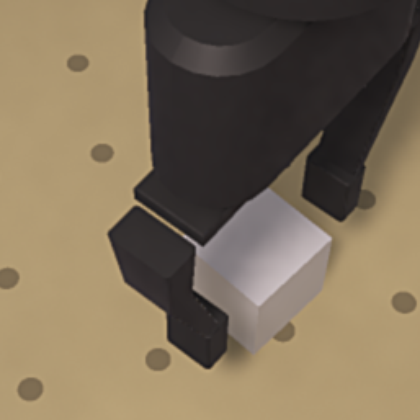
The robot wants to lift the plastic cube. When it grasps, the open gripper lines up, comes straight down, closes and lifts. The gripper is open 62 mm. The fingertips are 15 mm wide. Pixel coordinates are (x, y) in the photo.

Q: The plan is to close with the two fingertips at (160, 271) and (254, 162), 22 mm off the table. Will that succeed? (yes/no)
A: no
